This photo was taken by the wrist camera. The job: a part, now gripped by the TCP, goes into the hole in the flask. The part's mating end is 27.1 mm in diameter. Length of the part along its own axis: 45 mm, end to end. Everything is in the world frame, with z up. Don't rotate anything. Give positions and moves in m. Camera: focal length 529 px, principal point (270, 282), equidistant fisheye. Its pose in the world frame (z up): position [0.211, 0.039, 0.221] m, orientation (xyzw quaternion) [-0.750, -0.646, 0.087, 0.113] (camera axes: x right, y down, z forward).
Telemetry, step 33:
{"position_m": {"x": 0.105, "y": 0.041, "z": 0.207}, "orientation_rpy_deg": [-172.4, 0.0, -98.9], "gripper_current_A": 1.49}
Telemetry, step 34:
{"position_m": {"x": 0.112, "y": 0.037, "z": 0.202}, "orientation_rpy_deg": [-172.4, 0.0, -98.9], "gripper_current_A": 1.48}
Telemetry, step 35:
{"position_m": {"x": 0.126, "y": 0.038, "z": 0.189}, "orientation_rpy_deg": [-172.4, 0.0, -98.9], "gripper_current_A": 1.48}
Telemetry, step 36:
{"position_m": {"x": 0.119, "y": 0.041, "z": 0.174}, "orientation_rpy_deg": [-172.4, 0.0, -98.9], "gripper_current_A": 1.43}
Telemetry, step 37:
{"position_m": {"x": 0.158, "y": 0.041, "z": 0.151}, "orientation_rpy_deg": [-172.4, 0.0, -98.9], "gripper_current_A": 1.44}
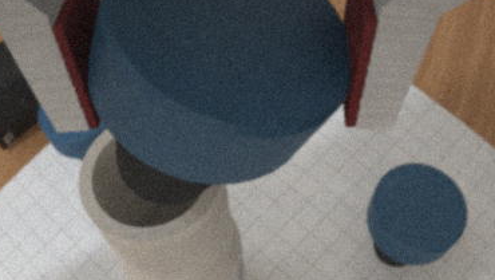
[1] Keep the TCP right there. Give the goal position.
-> {"x": 0.158, "y": 0.041, "z": 0.151}
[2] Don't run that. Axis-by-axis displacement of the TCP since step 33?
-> {"x": 0.053, "y": 0.000, "z": -0.056}
